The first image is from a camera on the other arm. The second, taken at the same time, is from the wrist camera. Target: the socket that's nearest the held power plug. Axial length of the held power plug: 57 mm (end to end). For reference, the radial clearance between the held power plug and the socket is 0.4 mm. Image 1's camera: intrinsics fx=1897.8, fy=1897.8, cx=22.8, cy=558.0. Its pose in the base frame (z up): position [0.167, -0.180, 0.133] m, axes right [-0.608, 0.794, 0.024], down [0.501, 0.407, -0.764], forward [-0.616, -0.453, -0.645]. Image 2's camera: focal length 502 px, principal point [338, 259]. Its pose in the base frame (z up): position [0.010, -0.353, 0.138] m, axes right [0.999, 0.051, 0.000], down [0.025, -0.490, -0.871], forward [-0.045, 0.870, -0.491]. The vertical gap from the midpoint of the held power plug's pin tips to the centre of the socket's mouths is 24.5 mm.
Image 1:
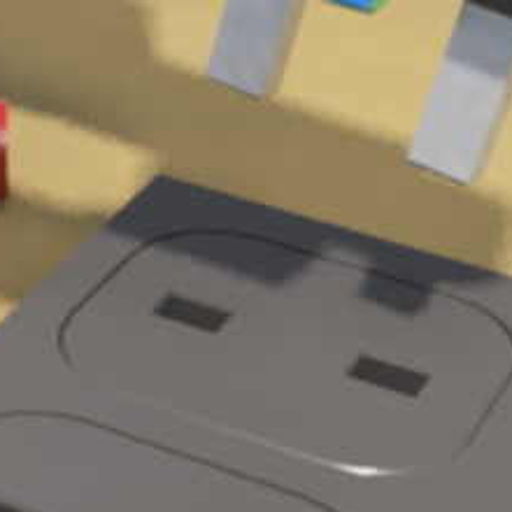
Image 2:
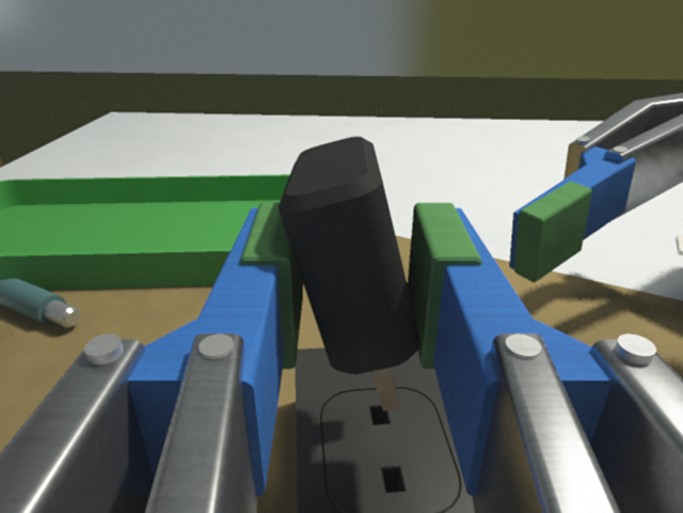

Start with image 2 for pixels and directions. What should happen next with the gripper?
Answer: Tilt the held power plug's top 15.5 degrees to the right and 2.8 degrees nearer to the camera, pivoting on its tip. Turn it 5.0 degrees anticlockwise, as seen from its top. Shift the held power plug 1 mm to the right and 2 mm nearer to the camera. Then push it straight in.
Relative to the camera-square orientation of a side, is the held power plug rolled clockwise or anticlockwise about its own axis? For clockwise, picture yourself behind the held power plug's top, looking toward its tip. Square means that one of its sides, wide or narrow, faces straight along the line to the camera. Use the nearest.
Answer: Clockwise
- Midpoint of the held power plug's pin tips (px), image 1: [339, 129]
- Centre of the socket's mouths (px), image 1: [289, 341]
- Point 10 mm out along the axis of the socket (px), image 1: [300, 257]
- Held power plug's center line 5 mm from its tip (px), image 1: [356, 78]
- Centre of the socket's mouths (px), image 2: [385, 444]
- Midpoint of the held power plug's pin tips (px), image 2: [387, 372]
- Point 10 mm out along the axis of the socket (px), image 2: [387, 418]
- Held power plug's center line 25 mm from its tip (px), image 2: [364, 289]
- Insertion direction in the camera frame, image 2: [0.00, 0.87, 0.49]
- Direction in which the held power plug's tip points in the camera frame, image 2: [0.26, 0.88, 0.40]
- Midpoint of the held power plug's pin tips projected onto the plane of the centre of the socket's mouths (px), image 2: [383, 439]
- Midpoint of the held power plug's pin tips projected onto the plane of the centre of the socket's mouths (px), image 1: [308, 345]
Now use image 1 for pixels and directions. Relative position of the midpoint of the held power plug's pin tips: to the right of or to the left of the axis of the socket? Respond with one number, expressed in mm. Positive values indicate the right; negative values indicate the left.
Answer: 2
